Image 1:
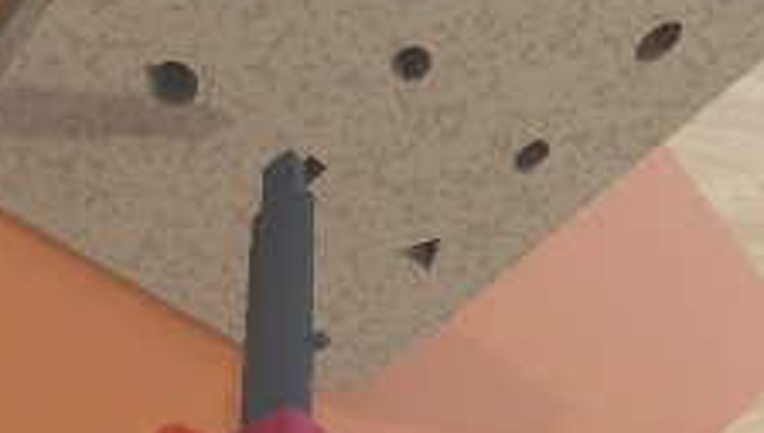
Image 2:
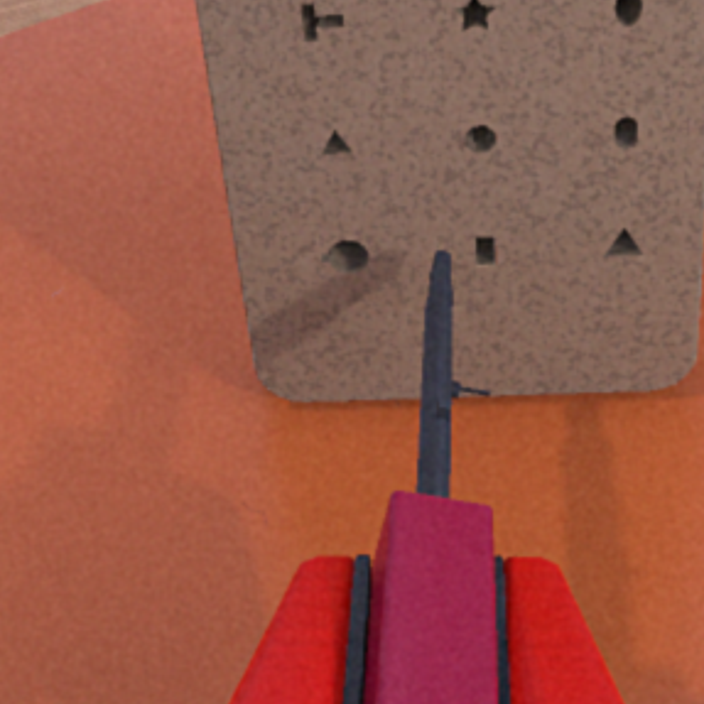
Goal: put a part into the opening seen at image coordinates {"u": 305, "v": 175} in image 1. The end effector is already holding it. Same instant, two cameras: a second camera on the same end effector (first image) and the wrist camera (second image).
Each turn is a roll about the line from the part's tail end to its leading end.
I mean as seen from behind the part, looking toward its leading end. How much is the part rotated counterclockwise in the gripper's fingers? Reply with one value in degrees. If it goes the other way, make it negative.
-12
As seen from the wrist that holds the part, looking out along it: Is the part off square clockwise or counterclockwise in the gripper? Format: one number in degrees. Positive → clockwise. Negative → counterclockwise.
12
